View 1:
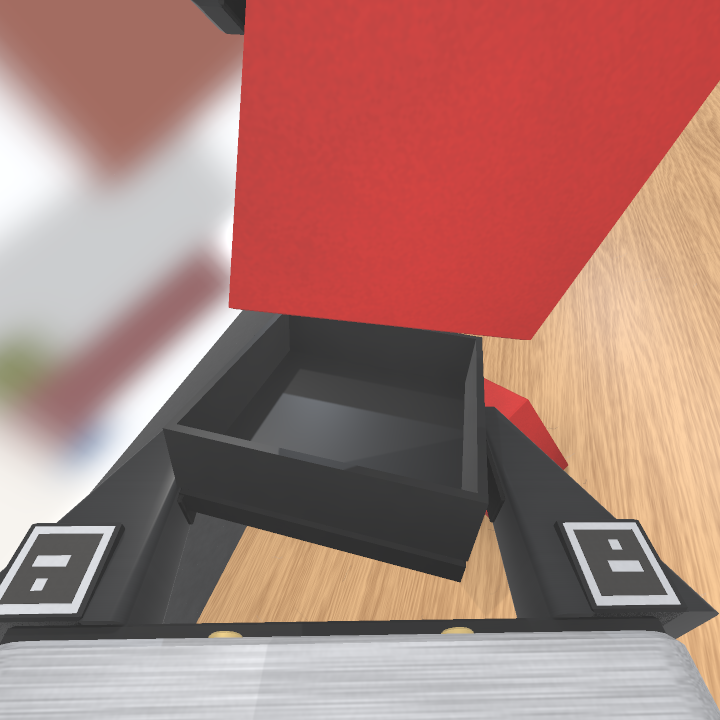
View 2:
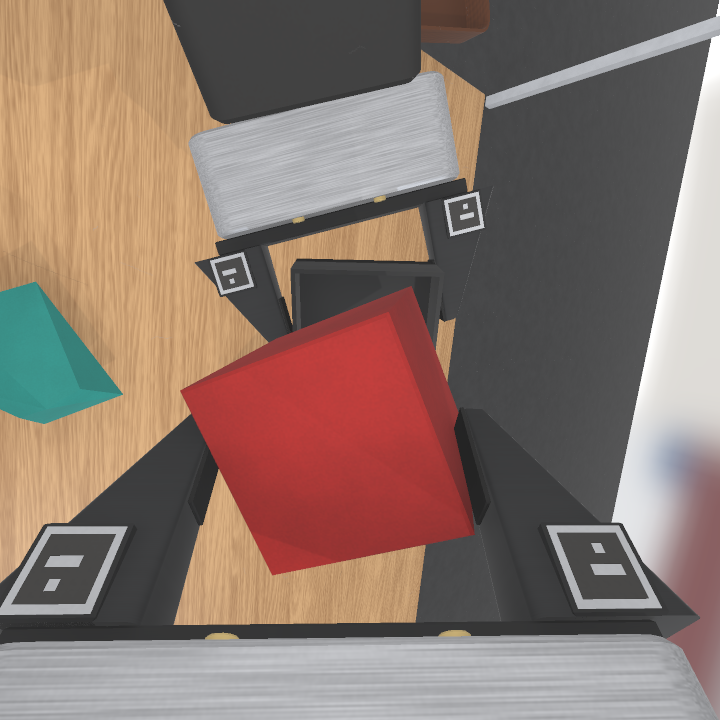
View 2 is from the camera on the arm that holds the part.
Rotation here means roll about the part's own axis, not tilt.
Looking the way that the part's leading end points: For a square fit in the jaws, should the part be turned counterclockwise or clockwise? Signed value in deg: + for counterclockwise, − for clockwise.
-24

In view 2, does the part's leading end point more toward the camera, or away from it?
away

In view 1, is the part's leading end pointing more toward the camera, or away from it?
away
